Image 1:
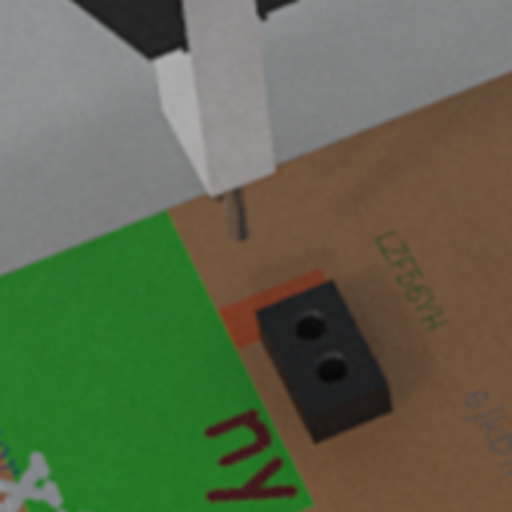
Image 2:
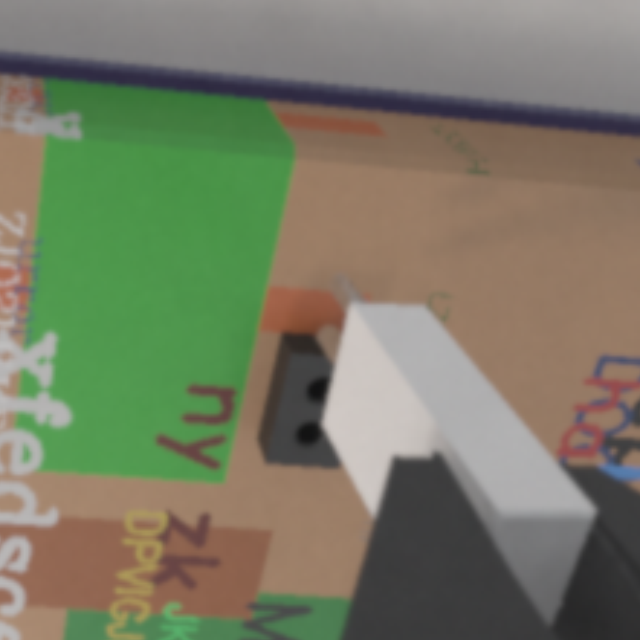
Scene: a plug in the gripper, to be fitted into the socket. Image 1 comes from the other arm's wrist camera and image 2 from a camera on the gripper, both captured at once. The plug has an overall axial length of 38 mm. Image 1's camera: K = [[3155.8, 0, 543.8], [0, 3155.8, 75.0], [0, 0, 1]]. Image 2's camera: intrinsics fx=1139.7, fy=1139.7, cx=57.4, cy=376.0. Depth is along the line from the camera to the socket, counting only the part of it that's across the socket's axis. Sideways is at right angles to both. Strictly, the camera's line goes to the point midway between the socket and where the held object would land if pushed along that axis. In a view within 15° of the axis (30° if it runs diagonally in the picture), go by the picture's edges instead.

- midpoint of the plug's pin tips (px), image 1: (228, 213)
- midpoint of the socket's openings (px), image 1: (321, 346)
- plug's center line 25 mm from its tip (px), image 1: (203, 31)
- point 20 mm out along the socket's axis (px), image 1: (296, 214)
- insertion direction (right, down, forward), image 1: [0.05, 0.63, 0.78]
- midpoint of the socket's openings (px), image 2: (316, 413)
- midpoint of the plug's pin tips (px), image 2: (334, 309)
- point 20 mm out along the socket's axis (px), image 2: (372, 538)
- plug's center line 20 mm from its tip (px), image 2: (414, 429)
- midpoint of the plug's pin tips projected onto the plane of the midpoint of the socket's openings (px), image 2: (319, 284)
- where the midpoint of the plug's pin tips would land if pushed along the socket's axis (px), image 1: (235, 247)

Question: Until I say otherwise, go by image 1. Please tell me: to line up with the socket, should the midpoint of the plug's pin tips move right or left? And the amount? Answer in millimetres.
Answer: right, 5.8 mm

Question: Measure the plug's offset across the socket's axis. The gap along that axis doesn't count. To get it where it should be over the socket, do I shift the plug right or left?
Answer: right

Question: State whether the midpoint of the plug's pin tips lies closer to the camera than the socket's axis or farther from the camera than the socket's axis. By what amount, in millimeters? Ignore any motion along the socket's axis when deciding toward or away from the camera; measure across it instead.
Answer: farther, 12.8 mm

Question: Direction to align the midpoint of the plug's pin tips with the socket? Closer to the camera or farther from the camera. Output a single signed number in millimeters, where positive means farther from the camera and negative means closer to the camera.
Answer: -12.8

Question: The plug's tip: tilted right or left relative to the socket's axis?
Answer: left

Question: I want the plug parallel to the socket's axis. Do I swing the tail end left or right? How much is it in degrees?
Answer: left, 3 deg
